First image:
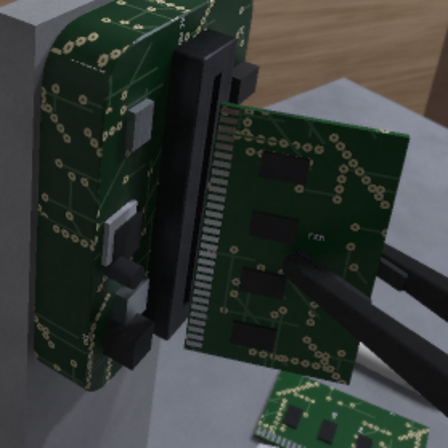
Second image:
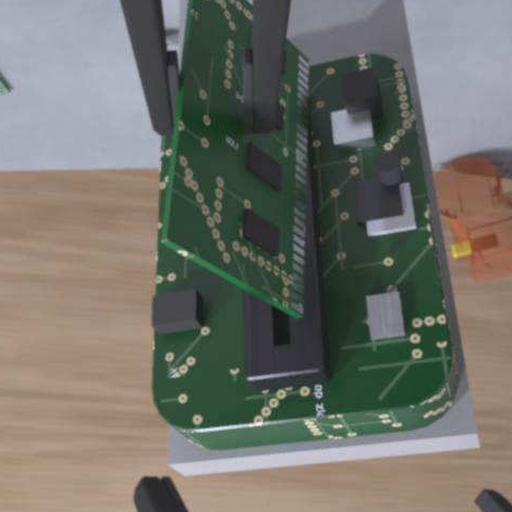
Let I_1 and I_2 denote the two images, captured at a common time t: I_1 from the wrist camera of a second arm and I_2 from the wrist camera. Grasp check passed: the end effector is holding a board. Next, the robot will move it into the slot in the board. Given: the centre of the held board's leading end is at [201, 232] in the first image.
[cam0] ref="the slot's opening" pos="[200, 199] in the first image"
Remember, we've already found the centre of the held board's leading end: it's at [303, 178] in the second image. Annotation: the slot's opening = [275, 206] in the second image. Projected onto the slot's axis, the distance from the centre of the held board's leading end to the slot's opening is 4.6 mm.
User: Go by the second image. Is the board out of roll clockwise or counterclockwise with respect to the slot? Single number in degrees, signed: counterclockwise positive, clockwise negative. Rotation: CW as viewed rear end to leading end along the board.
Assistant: -5
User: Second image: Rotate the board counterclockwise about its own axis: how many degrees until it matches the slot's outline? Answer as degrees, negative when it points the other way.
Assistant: 5
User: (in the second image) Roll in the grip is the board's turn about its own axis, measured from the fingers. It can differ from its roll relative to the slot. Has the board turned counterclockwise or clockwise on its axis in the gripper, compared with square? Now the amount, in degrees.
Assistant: 5° clockwise
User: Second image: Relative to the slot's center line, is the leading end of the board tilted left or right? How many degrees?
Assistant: 20° right
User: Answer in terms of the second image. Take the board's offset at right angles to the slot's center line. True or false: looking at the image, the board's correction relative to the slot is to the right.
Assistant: False
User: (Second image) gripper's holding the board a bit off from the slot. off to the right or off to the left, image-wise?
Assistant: to the right
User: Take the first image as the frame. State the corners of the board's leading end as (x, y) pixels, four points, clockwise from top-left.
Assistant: [220, 106], [185, 340], [184, 345], [219, 108]
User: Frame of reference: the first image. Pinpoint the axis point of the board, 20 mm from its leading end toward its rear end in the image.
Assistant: [293, 250]
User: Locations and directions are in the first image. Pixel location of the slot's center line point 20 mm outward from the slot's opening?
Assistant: [281, 234]
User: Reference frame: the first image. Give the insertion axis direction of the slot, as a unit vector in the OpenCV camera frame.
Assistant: [-0.84, -0.30, 0.44]
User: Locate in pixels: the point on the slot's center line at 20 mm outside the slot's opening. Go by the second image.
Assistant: [247, 153]
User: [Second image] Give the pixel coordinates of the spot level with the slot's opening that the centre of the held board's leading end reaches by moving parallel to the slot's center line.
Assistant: [308, 190]
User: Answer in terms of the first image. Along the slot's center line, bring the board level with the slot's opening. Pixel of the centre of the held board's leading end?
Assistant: [182, 223]
